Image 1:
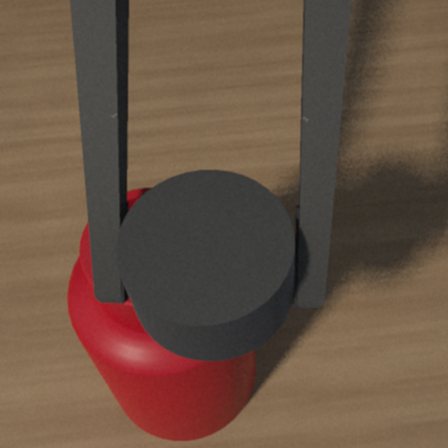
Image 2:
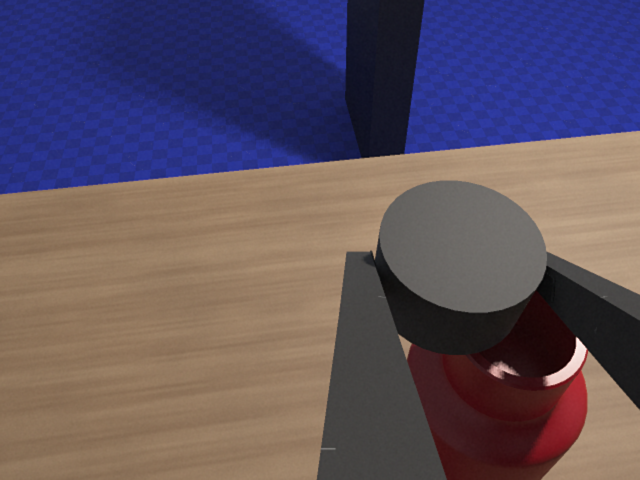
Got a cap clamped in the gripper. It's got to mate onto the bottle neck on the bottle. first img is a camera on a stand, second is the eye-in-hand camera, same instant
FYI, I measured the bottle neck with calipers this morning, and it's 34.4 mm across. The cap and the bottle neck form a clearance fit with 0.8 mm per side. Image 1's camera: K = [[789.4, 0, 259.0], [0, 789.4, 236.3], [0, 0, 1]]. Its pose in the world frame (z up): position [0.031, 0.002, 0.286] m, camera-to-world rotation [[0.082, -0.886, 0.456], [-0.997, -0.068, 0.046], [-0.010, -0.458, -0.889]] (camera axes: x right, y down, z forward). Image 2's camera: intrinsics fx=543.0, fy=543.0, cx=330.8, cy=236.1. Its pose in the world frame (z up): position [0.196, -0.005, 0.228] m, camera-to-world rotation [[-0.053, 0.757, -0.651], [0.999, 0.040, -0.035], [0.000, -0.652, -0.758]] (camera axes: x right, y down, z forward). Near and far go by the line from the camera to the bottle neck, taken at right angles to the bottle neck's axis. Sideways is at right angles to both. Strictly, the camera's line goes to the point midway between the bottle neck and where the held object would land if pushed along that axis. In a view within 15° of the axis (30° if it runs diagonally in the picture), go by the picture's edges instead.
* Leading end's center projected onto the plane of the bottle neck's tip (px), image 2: (444, 290)
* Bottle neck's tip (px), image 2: (520, 327)
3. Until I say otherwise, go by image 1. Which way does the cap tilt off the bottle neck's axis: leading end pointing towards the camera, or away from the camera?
Towards
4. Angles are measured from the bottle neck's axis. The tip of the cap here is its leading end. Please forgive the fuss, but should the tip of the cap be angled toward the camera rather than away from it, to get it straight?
No
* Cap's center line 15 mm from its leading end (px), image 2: (456, 255)
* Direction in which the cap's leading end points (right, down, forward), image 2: [-0.03, 0.62, 0.79]
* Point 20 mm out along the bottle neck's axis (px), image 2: (543, 282)
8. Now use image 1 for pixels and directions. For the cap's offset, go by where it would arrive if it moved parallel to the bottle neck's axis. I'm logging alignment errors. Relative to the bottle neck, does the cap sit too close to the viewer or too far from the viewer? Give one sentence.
It sits too close to the viewer.
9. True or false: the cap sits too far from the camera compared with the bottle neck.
False
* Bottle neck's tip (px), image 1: (145, 243)
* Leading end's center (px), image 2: (445, 287)
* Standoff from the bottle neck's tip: 1.2 mm
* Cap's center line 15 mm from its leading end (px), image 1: (207, 256)
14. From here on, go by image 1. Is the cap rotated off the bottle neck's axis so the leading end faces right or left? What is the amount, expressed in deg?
1° right
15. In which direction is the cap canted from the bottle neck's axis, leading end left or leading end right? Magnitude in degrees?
1° right
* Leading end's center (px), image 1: (213, 285)
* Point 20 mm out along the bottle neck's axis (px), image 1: (134, 205)
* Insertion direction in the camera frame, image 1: [0.01, 0.46, 0.89]
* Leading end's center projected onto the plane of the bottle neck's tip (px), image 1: (214, 287)
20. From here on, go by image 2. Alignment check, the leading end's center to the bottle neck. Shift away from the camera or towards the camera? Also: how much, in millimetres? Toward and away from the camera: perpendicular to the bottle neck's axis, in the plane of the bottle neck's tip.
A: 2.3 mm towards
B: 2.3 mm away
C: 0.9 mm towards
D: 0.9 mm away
A
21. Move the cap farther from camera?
No
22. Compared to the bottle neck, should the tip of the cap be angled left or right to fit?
Right.
